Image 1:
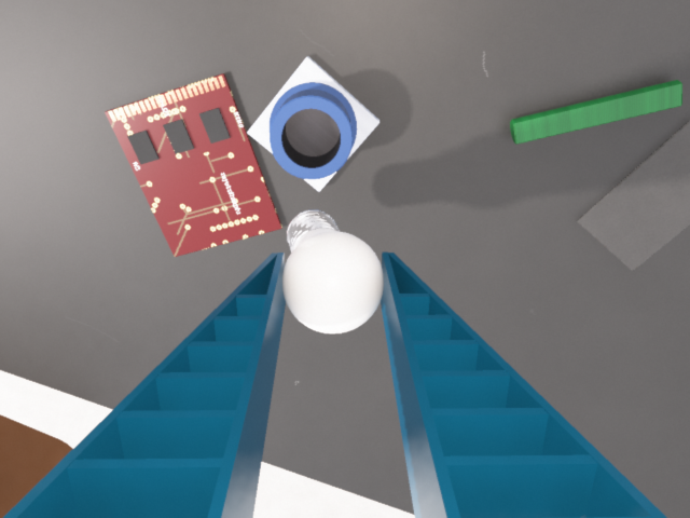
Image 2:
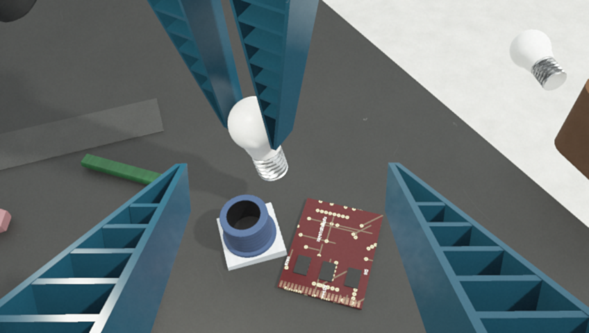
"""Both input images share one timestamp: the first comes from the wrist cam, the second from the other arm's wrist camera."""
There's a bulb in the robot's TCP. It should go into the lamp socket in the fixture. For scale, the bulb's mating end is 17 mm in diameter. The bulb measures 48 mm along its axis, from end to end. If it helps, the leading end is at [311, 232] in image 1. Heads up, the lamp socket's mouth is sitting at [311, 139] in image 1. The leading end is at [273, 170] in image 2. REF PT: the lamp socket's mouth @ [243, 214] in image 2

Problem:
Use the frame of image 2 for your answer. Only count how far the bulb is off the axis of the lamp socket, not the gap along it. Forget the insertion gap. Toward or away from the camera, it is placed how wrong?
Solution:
Too far away from the camera
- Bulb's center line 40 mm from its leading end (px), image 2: [252, 115]
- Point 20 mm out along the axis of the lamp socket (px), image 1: [308, 153]
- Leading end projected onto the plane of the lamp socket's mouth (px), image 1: [312, 228]
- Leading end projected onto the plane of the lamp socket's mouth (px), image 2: [274, 175]
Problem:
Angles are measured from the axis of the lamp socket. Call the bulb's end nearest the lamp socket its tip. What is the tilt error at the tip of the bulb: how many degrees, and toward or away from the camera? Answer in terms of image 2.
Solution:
10° toward the camera
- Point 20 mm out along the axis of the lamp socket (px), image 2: [236, 193]
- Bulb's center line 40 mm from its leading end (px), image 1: [337, 291]
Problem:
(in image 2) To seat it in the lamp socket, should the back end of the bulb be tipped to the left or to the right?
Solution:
right
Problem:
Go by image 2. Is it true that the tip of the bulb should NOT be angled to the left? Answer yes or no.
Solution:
no
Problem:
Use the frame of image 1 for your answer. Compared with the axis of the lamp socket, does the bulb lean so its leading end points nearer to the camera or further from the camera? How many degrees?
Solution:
Nearer, 1°
